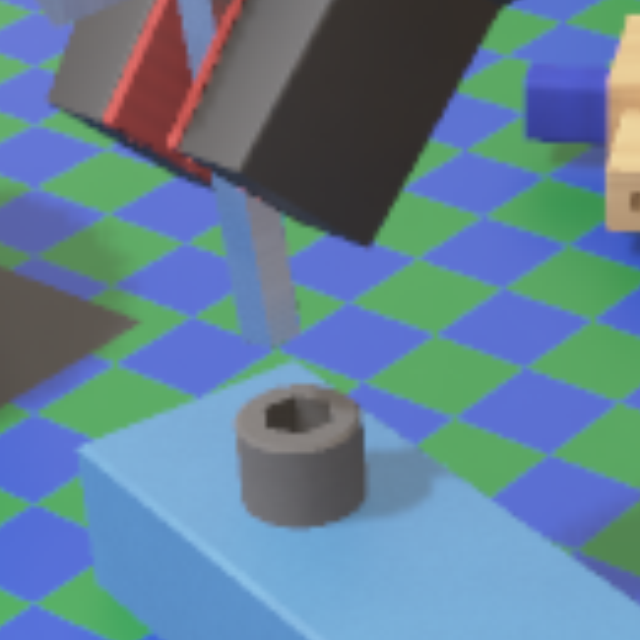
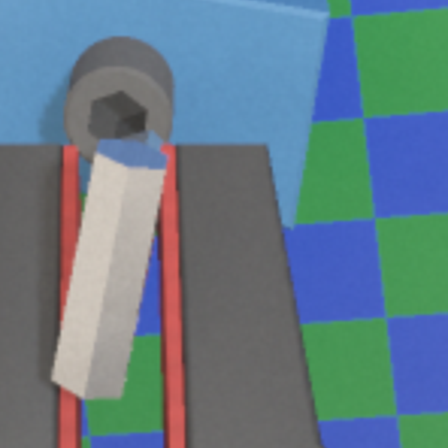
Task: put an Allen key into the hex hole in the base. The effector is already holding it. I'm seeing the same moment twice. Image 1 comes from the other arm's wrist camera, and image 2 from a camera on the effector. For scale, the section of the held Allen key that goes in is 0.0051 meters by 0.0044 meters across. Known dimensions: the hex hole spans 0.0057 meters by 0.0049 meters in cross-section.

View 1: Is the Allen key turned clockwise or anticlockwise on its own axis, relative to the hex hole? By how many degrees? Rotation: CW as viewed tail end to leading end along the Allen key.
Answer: Clockwise, 2°

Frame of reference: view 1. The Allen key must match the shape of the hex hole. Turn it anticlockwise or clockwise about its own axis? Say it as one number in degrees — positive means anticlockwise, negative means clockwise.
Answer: 2

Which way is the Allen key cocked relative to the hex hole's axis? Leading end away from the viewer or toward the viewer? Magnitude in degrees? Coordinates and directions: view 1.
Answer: Away, 7°

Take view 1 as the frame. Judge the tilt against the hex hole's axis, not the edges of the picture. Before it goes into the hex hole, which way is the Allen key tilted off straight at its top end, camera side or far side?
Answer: Camera side

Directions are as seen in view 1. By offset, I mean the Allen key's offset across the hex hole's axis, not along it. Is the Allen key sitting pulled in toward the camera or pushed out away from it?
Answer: Pushed out away from the camera, 2.2 mm.

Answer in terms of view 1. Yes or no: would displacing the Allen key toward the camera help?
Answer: Yes

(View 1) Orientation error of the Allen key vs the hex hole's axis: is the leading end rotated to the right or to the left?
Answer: Right

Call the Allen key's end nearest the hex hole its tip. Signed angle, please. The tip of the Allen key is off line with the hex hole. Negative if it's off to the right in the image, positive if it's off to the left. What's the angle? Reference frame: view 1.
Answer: -4°

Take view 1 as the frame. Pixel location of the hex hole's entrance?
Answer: (298,414)

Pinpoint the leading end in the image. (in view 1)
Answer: (271,330)

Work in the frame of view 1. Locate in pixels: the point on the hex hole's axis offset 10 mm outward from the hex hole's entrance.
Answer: (288,298)

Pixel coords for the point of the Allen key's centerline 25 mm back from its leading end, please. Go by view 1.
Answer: (219,39)

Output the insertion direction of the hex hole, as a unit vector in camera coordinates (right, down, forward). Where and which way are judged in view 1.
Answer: [0.03, 0.80, 0.60]

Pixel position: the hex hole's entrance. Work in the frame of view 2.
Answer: (117,121)

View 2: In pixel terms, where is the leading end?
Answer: (144,157)

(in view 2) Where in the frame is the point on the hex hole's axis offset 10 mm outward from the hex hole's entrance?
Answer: (110,175)

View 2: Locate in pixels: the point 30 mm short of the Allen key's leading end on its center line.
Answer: (102,315)

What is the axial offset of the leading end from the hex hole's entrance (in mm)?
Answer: 6.1 mm

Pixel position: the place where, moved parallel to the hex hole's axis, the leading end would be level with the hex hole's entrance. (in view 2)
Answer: (147,125)

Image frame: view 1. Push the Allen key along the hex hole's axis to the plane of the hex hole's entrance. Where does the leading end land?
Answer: (277,401)
